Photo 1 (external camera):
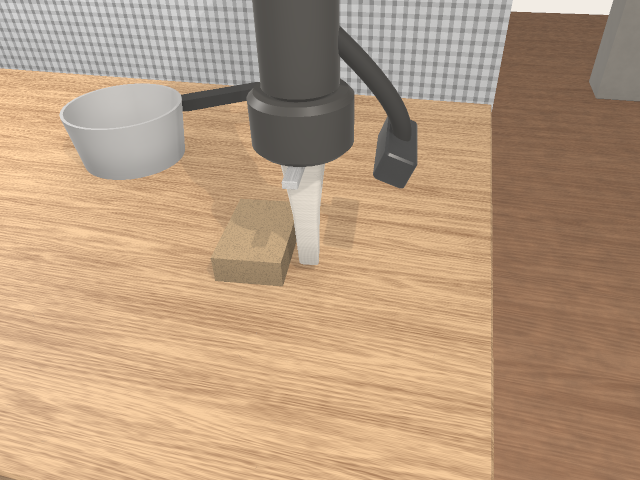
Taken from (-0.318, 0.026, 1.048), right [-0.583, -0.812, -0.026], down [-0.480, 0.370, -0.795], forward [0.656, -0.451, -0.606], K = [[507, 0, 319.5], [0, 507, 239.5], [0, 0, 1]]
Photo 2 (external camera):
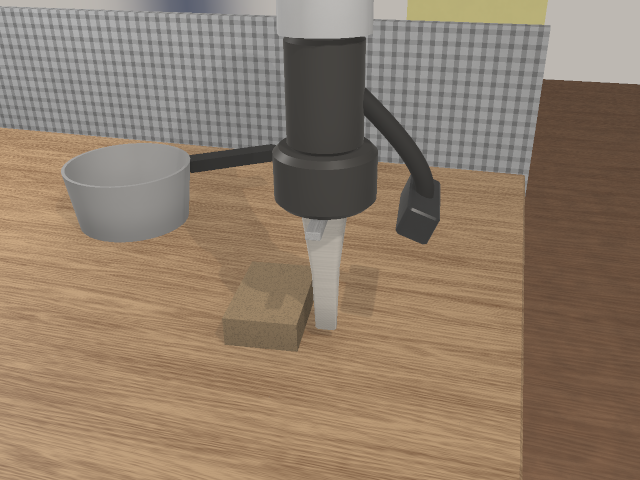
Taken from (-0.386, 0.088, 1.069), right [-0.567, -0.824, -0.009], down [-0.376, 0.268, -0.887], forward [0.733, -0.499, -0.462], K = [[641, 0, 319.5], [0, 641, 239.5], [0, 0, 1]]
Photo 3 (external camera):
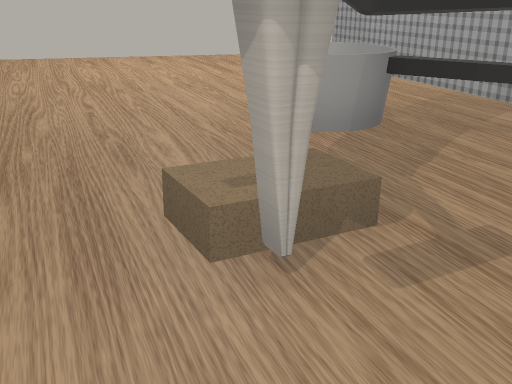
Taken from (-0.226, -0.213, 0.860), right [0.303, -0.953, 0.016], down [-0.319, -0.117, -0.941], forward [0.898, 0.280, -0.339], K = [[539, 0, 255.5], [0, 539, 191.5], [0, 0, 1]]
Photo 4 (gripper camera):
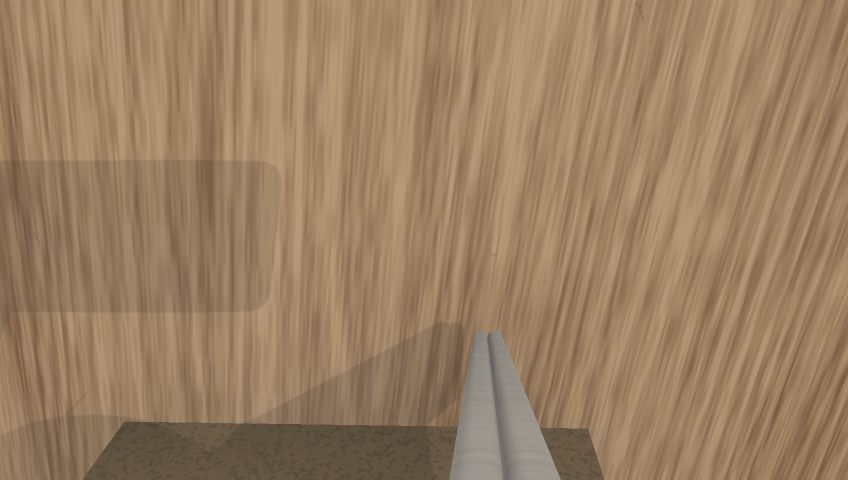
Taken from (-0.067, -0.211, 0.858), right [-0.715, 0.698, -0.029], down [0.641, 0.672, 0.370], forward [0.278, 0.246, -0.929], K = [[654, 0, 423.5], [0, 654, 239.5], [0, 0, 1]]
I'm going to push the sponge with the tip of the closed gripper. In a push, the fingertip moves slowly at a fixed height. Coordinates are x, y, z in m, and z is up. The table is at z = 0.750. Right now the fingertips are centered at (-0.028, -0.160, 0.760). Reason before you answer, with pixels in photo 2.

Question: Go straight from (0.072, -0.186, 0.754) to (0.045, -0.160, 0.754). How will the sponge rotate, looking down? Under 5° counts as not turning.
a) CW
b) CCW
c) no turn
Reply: Center of mass: (273, 303)
Path: (288, 274) to (279, 295)
Looking along the push, its line passes 0.001 m right of the center of mass.
That leaves almost no lever to turn it.
Answer: c
